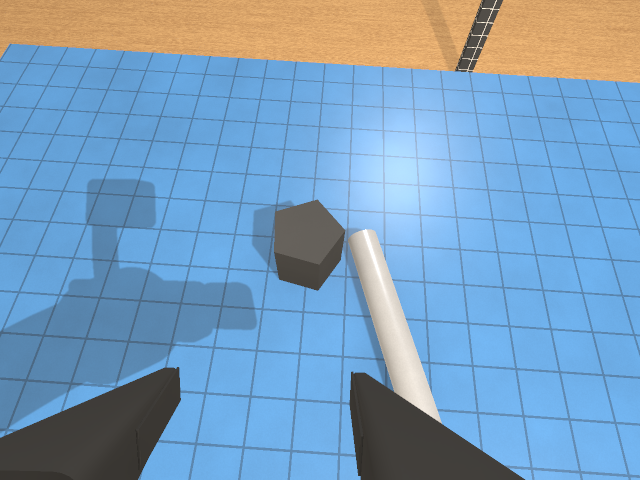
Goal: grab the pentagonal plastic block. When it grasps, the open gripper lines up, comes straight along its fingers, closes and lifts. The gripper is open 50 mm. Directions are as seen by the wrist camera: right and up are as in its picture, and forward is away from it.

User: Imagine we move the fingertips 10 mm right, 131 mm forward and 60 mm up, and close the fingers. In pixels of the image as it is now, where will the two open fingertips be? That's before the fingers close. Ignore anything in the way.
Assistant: (269, 210) and (350, 213)

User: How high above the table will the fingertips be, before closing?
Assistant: 43 mm

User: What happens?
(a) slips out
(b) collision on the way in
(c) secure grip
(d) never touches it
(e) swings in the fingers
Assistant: a

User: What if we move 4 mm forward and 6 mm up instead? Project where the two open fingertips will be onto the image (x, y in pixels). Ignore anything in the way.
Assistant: (184, 359) and (349, 363)

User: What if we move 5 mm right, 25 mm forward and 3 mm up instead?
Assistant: (218, 349) and (358, 353)
